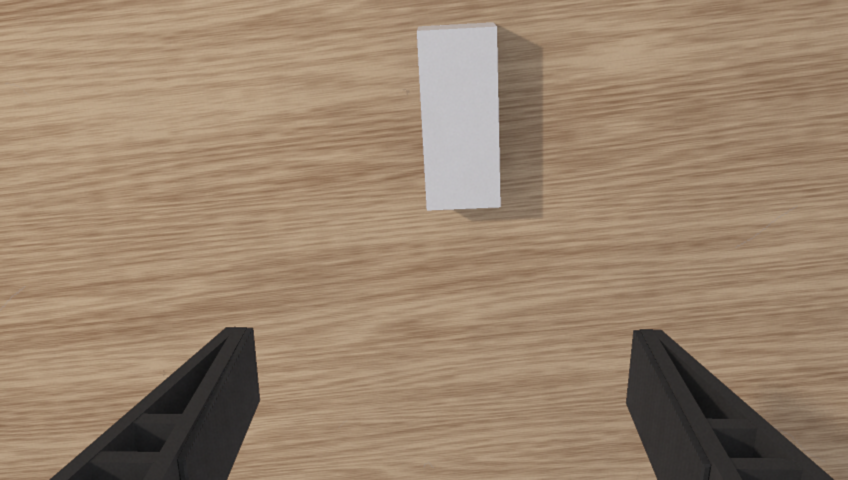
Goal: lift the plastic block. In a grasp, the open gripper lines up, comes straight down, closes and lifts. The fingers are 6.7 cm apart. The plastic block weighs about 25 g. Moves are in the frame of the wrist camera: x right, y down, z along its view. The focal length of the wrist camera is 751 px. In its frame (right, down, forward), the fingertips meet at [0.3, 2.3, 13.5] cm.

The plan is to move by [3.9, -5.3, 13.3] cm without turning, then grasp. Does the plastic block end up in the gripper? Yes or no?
No

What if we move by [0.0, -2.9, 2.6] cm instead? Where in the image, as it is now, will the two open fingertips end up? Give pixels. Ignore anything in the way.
[283, 211] and [596, 212]

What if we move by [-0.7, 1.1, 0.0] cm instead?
[218, 424] and [589, 427]

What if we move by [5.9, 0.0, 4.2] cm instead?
[544, 335] and [830, 336]

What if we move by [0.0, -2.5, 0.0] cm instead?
[257, 226] and [629, 227]

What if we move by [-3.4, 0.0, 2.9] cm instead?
[134, 342] and [438, 344]
